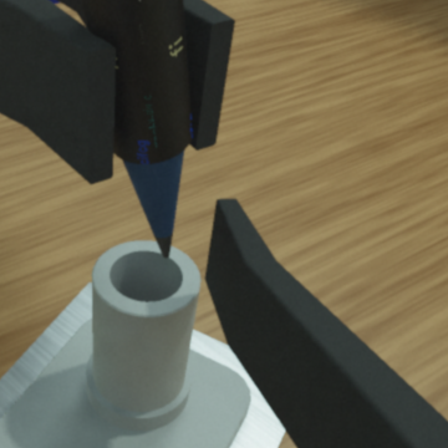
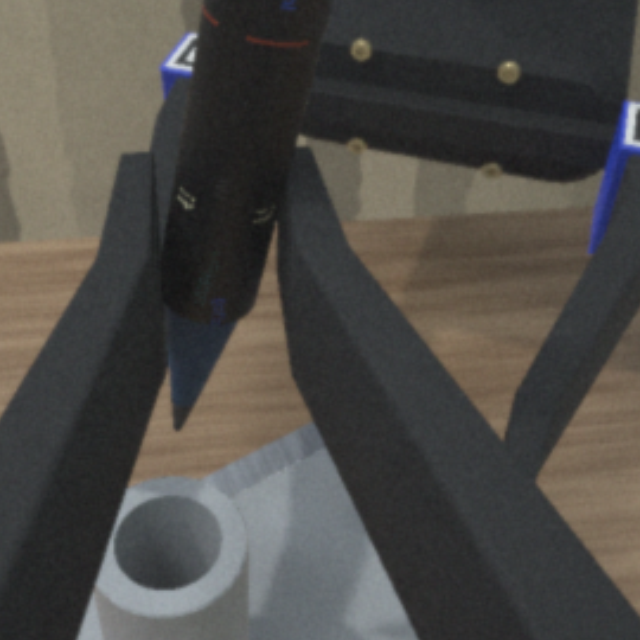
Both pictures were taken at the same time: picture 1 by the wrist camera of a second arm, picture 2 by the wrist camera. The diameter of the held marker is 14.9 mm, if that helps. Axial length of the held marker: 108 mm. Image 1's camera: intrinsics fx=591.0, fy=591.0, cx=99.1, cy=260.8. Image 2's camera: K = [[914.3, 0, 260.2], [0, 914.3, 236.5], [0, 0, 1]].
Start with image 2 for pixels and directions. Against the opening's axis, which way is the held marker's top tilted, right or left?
Right

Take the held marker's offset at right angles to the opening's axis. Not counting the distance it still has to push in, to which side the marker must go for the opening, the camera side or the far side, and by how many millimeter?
To the camera side, 10.4 mm.

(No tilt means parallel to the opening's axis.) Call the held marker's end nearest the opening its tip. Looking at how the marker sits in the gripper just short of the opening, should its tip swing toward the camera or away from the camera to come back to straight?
Its tip should swing 2° toward the camera.

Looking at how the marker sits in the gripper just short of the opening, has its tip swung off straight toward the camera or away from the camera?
Its tip has swung 2° away from the camera.

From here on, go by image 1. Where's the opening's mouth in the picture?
(146, 275)

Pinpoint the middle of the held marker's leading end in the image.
(166, 255)

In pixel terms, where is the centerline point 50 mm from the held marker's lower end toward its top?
(138, 41)

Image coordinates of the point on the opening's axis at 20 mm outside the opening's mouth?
(151, 212)

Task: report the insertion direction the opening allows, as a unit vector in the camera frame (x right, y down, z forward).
[0.00, 0.73, 0.68]

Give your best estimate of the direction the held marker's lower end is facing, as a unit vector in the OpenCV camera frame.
[0.17, 0.67, 0.73]

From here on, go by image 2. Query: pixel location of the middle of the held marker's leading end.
(177, 427)

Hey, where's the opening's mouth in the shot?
(168, 540)

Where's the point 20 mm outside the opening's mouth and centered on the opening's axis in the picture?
(160, 466)

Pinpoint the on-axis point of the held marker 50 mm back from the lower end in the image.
(228, 187)

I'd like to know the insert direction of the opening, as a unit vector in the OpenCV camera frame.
[0.00, 0.79, 0.62]

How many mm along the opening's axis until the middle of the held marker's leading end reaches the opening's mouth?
16.3 mm

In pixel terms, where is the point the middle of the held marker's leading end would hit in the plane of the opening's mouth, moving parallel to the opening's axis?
(182, 487)

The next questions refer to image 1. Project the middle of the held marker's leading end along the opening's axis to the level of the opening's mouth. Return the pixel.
(160, 306)

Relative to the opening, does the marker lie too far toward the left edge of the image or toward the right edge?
It lies too far toward the right edge.
